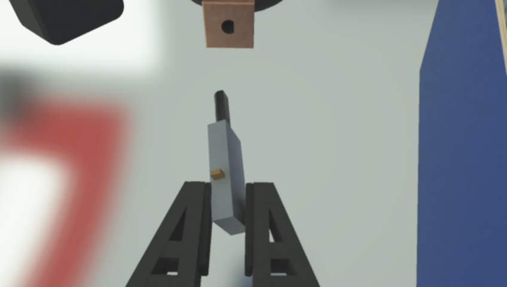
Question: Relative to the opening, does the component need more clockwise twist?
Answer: Yes.
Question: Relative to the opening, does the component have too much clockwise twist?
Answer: No.
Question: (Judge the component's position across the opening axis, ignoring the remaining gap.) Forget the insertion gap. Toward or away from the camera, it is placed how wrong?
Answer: Too far away from the camera
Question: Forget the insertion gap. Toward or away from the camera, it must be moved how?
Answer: Toward the camera
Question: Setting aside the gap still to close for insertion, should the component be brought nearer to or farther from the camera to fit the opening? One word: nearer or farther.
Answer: nearer
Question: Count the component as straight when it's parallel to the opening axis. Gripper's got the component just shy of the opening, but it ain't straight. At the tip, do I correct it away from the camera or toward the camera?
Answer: Away
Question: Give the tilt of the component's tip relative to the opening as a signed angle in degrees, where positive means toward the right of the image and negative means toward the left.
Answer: -7°
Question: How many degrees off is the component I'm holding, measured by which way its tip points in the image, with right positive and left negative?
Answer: -7°
